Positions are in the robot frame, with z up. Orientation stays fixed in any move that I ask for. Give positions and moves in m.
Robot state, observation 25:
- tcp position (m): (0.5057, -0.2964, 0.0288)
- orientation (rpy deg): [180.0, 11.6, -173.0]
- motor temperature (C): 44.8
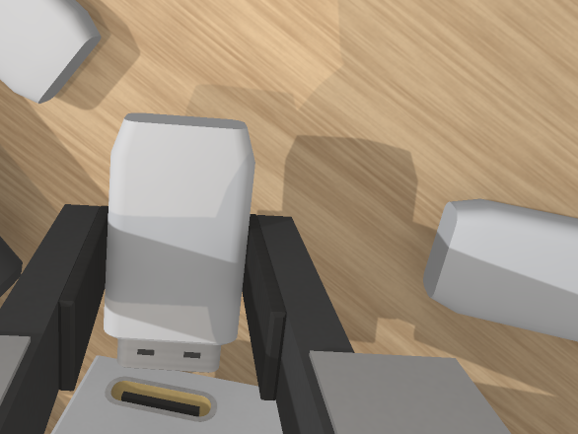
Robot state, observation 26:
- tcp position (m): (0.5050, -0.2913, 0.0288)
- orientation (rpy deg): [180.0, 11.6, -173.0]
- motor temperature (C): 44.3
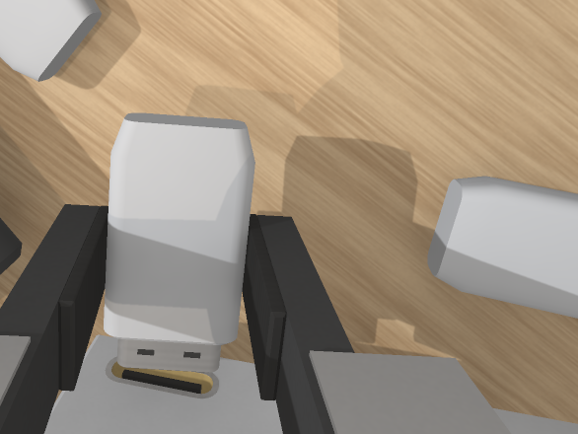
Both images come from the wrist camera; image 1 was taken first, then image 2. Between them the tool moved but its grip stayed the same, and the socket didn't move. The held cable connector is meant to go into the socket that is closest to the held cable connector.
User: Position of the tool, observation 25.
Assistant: (0.5057, -0.2964, 0.0288)

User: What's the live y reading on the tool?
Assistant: -0.2913

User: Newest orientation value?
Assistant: [180.0, 11.6, -173.0]

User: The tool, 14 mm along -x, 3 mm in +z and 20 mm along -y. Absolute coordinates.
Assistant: (0.4910, -0.3113, 0.0318)
